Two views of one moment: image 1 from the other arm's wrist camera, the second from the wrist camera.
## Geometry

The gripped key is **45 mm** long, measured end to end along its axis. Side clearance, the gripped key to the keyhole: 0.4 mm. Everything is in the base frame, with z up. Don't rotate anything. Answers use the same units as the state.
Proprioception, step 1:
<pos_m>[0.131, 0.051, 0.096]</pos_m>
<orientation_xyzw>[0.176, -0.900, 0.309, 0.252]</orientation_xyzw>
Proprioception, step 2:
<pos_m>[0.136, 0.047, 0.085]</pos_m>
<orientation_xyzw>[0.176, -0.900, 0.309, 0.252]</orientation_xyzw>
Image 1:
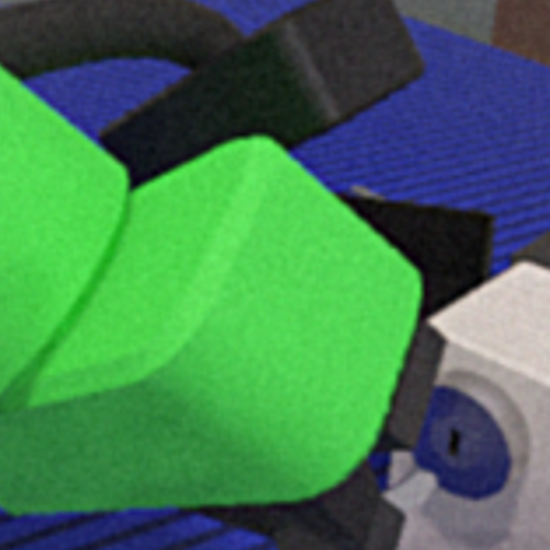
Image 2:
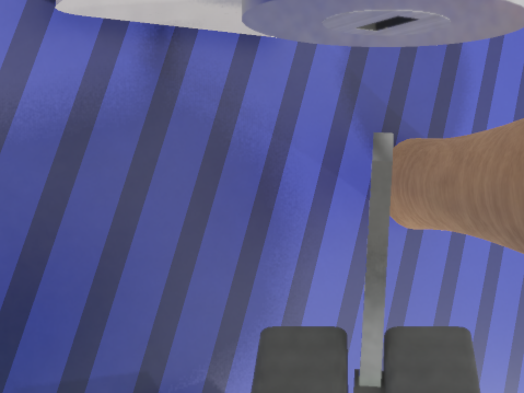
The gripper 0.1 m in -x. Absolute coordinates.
[0.036, 0.047, 0.085]

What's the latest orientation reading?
[0.176, -0.900, 0.309, 0.252]
